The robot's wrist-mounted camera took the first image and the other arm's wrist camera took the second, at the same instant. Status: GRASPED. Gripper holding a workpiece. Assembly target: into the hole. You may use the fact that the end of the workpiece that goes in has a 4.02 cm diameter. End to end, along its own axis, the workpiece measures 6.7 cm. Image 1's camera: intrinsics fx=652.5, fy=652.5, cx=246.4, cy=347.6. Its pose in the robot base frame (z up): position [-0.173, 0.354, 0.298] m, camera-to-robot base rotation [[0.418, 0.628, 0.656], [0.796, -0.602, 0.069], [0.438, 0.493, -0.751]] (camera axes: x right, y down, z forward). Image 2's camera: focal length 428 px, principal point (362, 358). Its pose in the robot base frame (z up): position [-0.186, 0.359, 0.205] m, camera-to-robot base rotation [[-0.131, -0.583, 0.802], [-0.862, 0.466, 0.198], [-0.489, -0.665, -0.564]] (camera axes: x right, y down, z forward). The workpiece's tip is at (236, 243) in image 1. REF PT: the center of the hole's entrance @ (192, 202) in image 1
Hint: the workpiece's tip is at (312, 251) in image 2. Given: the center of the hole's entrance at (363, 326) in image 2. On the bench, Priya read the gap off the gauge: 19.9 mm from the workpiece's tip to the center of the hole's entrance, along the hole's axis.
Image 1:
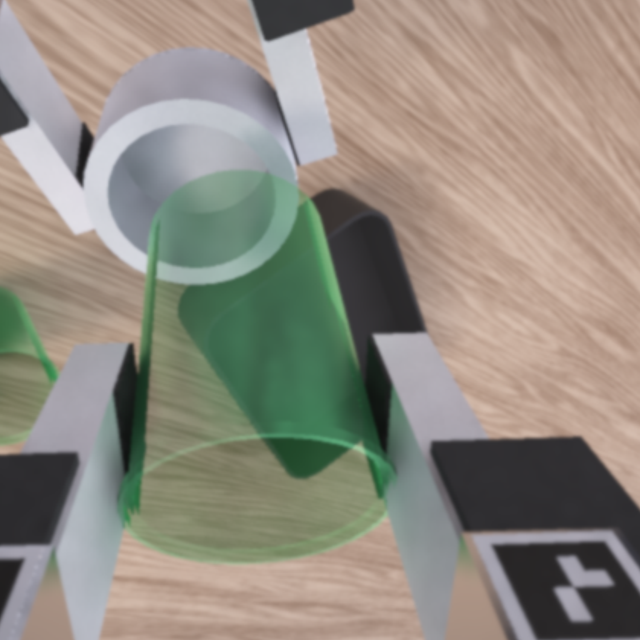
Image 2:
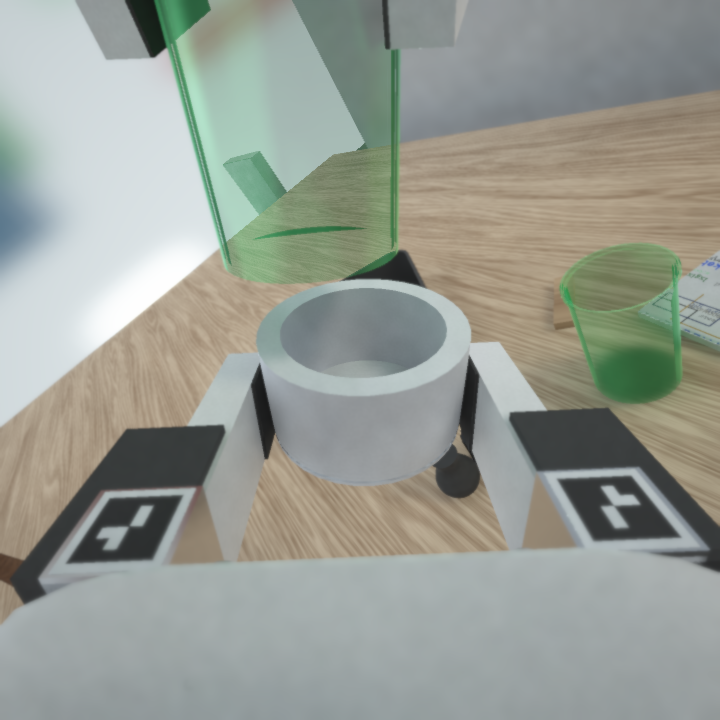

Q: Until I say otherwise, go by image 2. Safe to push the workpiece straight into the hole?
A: No. Tilt the workpiece's rear end 5 deg nearer to the camera, pivoting on its tip. Shift the workpiece 11.1 mm to the right and 2.4 mm nearer to the camera. Then slide it straight in.
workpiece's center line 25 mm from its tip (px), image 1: (243, 322)
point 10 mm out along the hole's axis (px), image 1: (190, 225)
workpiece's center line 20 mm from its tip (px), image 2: (300, 158)
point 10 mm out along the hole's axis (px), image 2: (361, 291)
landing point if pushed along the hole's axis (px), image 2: (319, 324)
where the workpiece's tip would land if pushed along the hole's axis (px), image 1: (235, 195)
